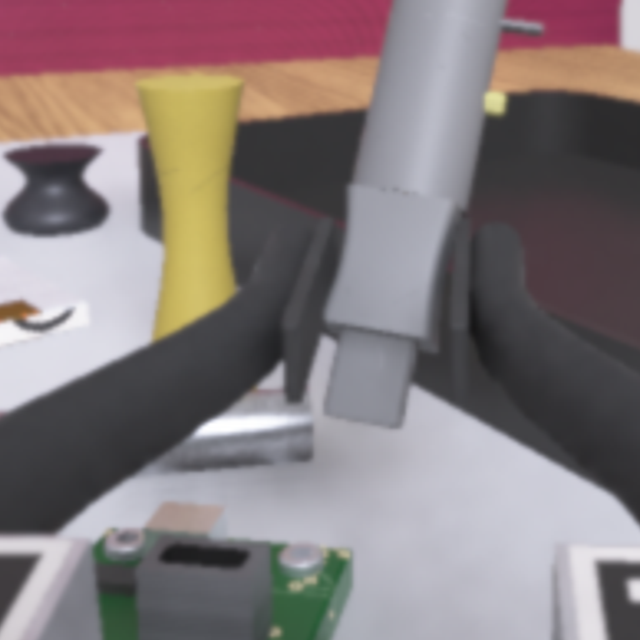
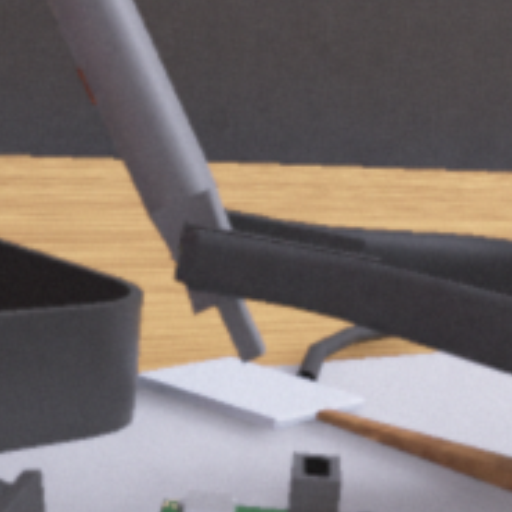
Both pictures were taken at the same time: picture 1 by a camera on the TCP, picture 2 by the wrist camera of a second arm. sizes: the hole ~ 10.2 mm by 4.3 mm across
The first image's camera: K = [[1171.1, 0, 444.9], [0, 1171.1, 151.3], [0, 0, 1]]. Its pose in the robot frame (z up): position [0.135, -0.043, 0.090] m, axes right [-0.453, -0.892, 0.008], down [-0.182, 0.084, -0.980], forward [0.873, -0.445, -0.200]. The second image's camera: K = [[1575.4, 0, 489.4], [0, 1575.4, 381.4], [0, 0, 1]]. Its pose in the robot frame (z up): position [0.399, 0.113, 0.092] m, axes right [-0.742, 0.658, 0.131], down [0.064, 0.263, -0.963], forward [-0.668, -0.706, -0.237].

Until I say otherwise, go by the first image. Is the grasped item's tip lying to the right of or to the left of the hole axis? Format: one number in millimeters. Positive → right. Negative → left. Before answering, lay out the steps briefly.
Tip at [361, 421], hole at [204, 556]
Gap along the axis ≈ 12.6 mm
Pushed straight in, it lands at [362, 518]
Its miss has a component of 158.8 px right
Scale that way ≈ 8.56 px/mm
Offset = 158.8 / 8.56 = 18.6 mm
Answer: 18.6
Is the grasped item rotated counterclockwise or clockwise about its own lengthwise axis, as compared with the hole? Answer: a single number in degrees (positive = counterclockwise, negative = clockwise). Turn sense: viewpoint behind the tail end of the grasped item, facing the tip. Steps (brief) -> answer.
Across its tip, its midline runs from [325, 414] to [398, 428]
Matched to the hole, that would run from [324, 414] to [399, 428]
So it's rolled about 1° clockwise
Answer: -1
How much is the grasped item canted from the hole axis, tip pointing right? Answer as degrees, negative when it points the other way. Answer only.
-14
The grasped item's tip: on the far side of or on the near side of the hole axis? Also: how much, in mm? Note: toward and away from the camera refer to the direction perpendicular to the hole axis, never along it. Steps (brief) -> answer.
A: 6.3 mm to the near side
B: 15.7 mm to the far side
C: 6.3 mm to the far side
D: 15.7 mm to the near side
The first image: tip at [361, 421], hole at [204, 556]
The second image: tip at [254, 356], hole at [316, 466]
Let g be the gap along the axis, d the offset away from the first image's camera, and s the offset to the right in the first image
s ≈ 18.5 mm
In the first image it looks 13.3 mm out along the axis: 0.87 g + 0.5 d - 0.04 s = 13.3
In the second image it looks -11.9 mm across the axis (right is positive): -0.95 d - 0.32 s = -11.9
Solving: g = 12.5 mm, d = 6.3 mm
Answer: C
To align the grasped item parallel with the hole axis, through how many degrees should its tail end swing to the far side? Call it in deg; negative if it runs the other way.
-28
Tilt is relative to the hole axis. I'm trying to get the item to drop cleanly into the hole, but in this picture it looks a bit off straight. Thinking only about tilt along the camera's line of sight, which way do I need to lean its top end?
Toward the camera
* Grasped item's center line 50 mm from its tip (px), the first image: [441, 42]
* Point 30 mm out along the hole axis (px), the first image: [195, 306]
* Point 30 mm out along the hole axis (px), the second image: [337, 277]
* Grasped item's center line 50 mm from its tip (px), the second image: [121, 67]
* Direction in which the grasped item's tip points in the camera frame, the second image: [0.39, 0.90, 0.17]
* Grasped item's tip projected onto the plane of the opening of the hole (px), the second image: [247, 430]
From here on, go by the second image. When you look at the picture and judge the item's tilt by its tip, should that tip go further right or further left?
The tip should go further left.
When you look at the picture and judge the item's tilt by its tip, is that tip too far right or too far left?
The tip is too far right.
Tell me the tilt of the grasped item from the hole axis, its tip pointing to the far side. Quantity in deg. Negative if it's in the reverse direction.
-7
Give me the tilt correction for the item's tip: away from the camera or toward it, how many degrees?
Away from the camera, 7°
